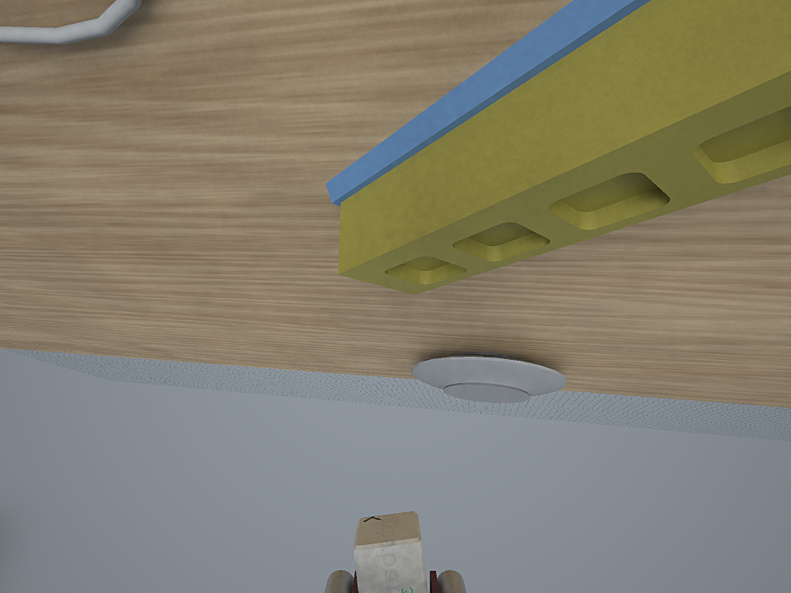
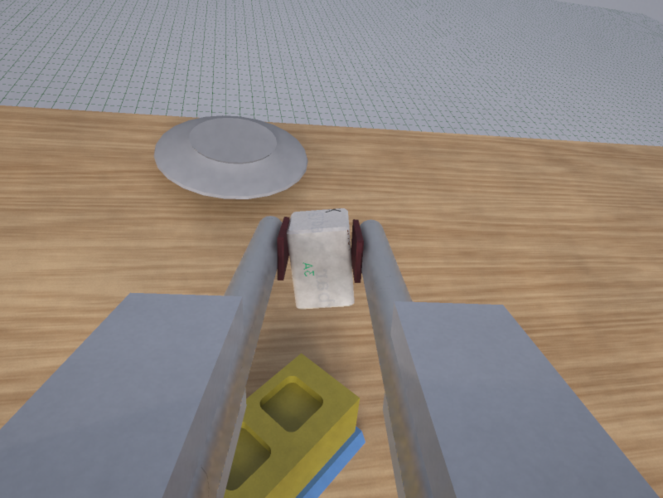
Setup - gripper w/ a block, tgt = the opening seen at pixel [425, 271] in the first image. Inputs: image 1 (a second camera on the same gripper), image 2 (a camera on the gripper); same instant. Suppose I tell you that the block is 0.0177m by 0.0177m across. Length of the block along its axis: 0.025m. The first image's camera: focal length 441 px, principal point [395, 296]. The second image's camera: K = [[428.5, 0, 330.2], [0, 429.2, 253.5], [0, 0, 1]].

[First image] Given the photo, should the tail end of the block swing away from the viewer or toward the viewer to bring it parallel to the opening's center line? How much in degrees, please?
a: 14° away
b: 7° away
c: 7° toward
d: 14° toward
d

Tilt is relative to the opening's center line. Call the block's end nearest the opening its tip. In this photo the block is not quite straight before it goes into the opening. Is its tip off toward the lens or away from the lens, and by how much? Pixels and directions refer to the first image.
Toward the lens, 14°

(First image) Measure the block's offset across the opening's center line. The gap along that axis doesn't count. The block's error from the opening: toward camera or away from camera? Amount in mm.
Toward camera, 12.1 mm.

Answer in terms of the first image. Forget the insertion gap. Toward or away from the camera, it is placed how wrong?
Too much toward the camera

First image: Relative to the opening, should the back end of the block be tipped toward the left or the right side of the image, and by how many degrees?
Toward the left side, 7 degrees

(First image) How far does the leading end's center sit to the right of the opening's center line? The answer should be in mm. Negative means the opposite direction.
-12.3

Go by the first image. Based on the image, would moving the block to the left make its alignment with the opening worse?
Yes
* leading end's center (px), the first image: [387, 527]
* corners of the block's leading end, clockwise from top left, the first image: [359, 518], [414, 510], [418, 537], [355, 546]
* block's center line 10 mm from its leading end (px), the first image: [391, 564]
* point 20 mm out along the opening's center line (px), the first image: [426, 327]
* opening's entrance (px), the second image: [291, 402]
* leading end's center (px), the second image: [325, 294]
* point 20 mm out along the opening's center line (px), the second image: [291, 375]
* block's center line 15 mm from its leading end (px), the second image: [321, 251]
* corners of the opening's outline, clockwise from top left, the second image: [256, 403], [291, 372], [326, 401], [291, 435]
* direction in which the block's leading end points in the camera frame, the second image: [0.08, 0.91, 0.41]
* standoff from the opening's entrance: 78.7 mm
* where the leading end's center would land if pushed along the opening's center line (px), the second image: [319, 427]
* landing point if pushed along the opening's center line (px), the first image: [388, 259]

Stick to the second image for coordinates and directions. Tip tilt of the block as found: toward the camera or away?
As found, the tip is tilted 14° toward the camera.

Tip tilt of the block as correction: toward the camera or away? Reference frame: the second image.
As correction, the tip should be tilted 14° away from the camera.

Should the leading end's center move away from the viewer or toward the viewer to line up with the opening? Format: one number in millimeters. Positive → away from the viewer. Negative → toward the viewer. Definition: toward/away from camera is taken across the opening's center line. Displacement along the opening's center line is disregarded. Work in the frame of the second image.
12.2
